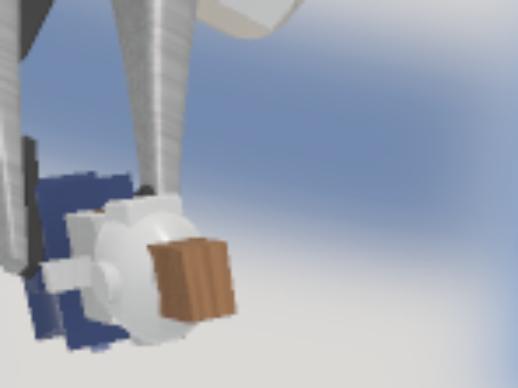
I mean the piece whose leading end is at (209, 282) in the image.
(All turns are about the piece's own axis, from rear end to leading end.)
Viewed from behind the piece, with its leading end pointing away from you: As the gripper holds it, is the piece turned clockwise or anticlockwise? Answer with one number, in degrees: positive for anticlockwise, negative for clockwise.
-27.0
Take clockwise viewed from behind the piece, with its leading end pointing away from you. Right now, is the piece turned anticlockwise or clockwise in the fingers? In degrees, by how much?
27.0° clockwise
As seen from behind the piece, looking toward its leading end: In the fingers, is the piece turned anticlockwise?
no
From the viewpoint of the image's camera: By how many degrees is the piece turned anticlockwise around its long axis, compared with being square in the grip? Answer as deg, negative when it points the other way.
27.0
